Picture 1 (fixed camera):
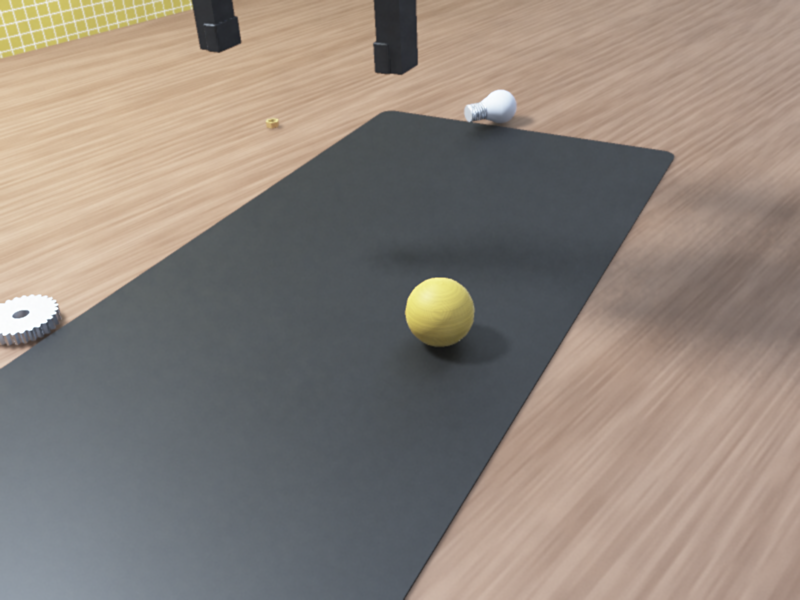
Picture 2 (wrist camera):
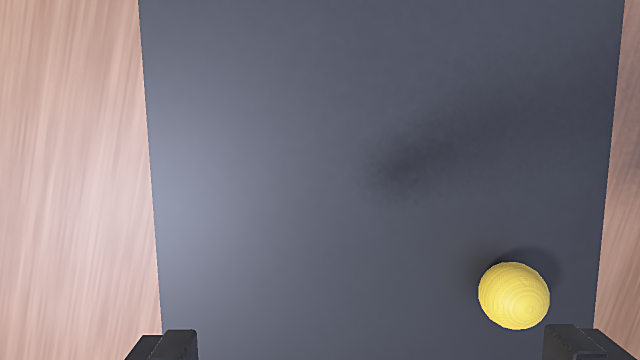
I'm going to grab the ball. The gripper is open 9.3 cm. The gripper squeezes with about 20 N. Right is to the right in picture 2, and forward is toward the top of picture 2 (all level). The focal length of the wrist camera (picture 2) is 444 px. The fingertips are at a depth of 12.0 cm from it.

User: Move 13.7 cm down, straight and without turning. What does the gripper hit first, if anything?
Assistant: The table

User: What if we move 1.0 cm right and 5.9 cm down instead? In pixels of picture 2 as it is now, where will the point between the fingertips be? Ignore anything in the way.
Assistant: [377, 276]

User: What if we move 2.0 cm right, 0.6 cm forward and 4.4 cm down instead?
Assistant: [409, 276]
